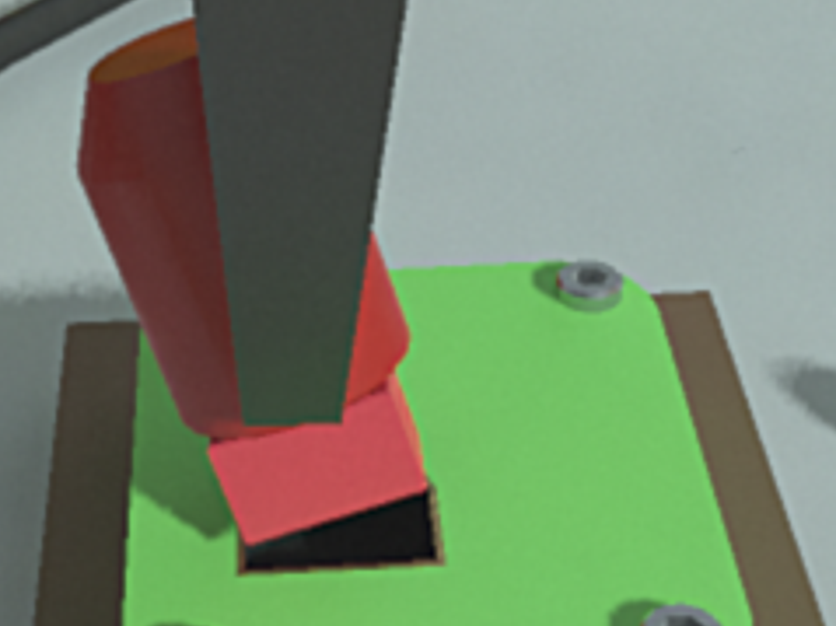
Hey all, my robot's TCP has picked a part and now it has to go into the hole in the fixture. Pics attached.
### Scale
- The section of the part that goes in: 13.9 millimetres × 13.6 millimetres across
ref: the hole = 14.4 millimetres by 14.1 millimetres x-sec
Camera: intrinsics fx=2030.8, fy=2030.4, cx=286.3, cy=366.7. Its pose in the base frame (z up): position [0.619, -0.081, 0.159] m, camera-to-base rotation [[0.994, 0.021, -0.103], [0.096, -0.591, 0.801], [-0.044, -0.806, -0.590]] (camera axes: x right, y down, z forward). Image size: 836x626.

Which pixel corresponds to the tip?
[335, 475]
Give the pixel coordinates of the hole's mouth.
[337, 505]
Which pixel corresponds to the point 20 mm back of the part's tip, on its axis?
[243, 244]
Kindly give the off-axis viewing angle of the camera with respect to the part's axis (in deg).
63.3°
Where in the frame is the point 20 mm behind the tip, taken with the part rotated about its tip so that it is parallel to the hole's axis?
[326, 254]
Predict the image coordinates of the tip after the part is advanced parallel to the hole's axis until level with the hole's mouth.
[336, 504]
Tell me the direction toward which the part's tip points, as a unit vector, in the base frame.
[0.31, -0.15, -0.94]
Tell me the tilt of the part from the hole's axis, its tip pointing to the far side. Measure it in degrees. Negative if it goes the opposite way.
-11.2
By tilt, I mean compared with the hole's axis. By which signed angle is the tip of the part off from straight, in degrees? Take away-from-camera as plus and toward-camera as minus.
-11.2°
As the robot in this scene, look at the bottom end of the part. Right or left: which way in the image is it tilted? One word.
right
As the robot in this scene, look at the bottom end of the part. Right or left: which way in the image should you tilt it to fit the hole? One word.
left
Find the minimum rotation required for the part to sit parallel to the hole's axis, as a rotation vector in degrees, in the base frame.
[9, 18, 0]
